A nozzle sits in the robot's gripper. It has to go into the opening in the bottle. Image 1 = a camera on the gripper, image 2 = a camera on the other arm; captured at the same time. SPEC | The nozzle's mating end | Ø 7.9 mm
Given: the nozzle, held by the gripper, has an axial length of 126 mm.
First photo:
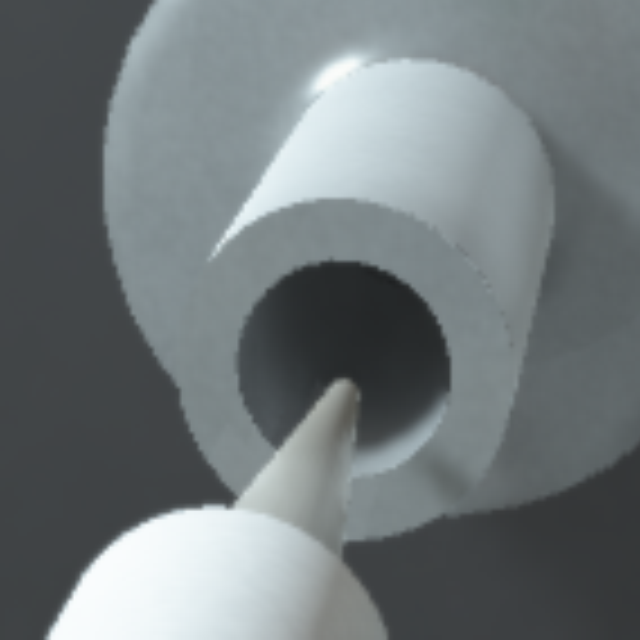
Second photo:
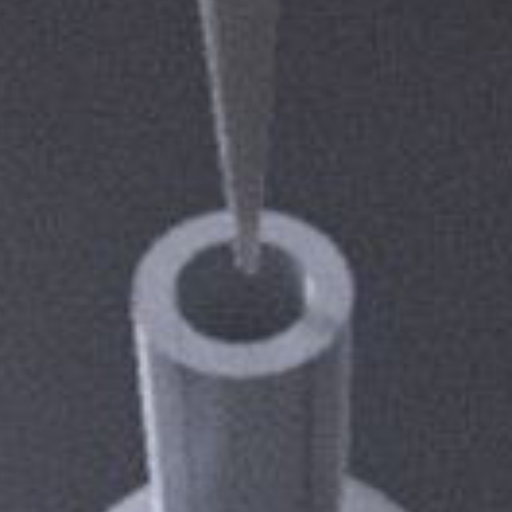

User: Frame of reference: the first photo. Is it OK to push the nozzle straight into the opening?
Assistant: Yes. It's lined up and straight, so push it straight in.
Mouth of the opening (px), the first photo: (343, 368)
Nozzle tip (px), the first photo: (344, 395)
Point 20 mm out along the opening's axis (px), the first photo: (301, 466)
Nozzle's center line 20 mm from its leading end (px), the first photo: (301, 497)
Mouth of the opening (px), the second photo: (242, 290)
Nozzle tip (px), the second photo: (248, 267)
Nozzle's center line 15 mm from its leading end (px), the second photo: (243, 128)
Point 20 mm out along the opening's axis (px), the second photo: (235, 106)
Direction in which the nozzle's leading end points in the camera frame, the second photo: [0.01, 0.64, 0.77]
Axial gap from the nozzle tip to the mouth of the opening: 3.2 mm
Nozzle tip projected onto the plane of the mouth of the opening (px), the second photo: (248, 294)
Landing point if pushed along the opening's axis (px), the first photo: (350, 380)

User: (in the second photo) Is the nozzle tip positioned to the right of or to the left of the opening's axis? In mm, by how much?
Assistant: Right, 0.5 mm
